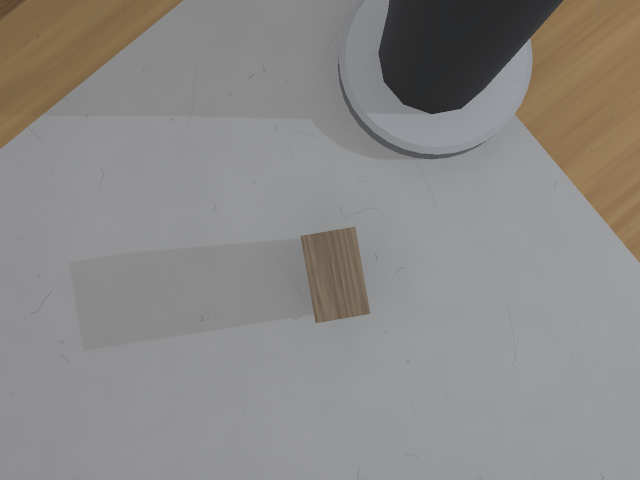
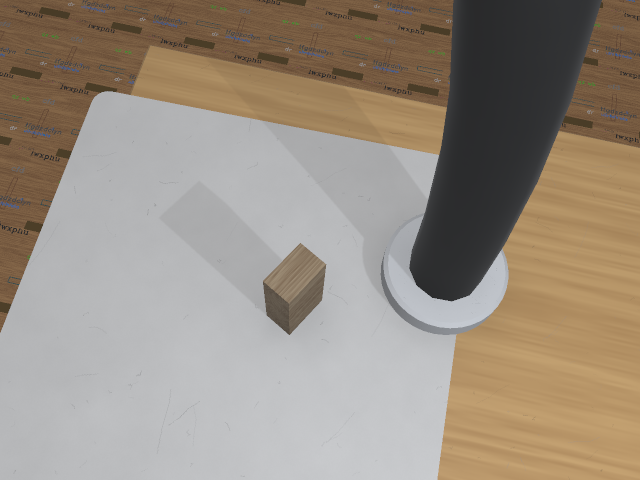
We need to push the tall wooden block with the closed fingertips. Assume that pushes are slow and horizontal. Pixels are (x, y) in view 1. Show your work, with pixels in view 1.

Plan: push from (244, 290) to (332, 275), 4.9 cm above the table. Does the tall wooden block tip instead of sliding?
Center of mass: (333, 274)
The push is 4.9 cm up, and the edge of the base is 1.1 cm past the center of mass.
Tipping takes table friction over about 0.2, and most tables have more.
Answer: Yes
